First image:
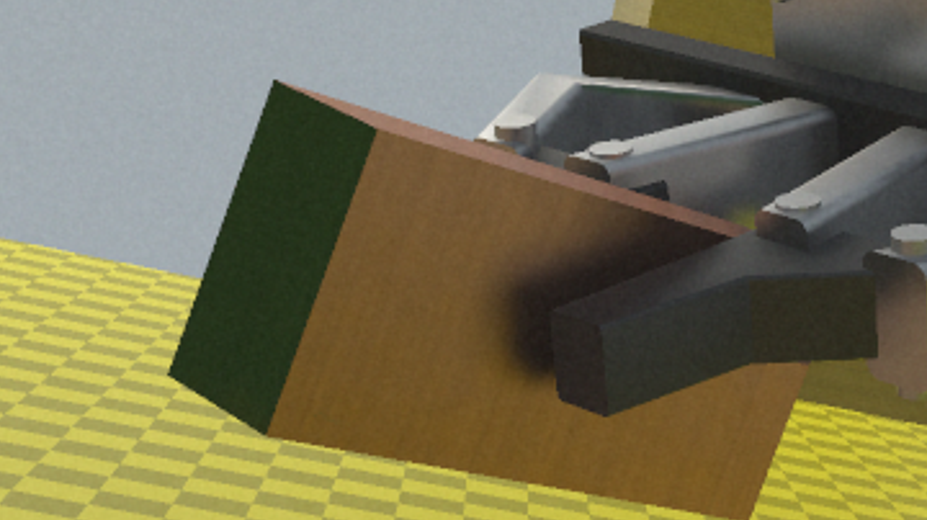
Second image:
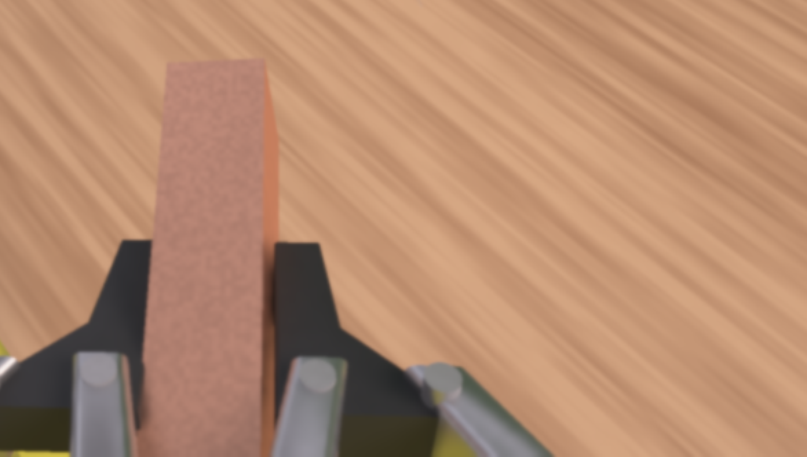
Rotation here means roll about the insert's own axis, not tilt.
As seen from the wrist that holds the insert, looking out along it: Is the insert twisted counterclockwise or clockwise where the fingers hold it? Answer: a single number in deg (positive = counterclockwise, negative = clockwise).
6
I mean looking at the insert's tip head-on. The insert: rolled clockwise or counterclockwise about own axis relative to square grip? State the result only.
Clockwise
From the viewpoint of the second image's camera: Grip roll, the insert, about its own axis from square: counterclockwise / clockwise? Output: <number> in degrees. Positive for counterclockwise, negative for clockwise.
6
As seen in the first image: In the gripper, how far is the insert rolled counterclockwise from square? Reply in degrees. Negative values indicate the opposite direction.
-6
